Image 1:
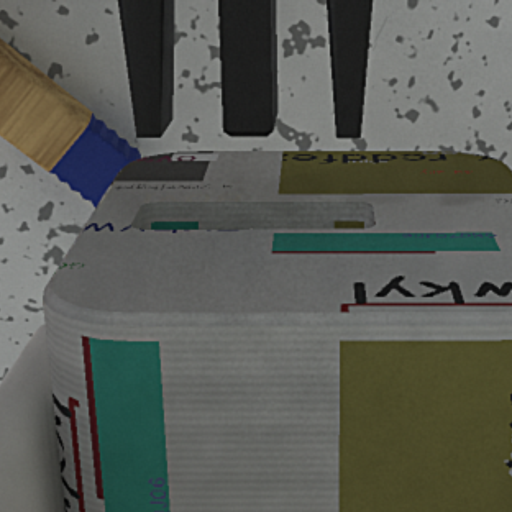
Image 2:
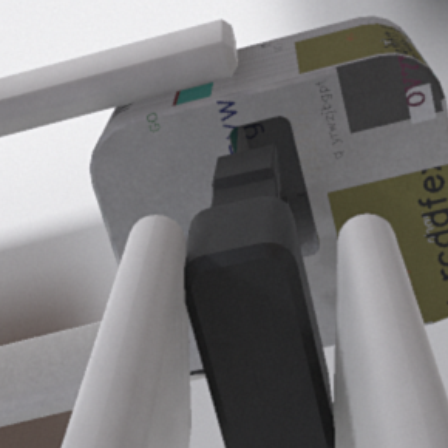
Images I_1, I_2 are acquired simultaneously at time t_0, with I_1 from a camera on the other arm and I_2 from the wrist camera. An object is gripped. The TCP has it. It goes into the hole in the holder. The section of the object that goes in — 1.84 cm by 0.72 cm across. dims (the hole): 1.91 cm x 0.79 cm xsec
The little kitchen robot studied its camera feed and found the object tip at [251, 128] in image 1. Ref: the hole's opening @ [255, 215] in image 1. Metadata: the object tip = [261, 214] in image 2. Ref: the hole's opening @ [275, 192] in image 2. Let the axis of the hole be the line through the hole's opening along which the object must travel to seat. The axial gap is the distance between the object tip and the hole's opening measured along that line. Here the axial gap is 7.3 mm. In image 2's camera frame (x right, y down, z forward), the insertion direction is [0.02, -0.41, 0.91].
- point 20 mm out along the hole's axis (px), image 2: [277, 247]
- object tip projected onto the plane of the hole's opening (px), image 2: [261, 196]
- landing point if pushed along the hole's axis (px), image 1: [254, 221]
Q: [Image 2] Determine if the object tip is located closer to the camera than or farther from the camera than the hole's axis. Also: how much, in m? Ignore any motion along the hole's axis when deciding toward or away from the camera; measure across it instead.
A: 0.000 m
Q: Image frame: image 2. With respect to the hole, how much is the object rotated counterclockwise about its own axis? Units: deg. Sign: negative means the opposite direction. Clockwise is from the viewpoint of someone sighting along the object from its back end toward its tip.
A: -1
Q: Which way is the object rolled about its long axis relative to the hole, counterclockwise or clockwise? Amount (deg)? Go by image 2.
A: clockwise, 1°
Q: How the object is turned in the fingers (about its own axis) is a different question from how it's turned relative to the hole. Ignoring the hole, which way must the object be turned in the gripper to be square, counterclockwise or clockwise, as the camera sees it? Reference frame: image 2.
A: It must be turned clockwise in the gripper.
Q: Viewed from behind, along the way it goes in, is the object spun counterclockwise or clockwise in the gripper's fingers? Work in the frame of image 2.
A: counterclockwise
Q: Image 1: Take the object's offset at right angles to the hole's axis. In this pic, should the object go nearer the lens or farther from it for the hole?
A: Farther
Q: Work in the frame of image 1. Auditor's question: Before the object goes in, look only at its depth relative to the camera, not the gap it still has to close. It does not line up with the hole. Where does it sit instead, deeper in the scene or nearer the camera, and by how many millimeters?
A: Nearer the camera, 2 mm
